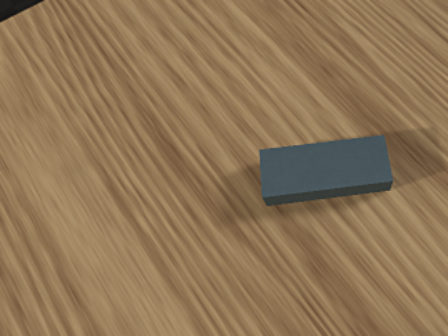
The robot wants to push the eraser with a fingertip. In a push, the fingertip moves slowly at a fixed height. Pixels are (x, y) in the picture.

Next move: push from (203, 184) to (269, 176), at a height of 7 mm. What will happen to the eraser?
It slides along with almost no turn.
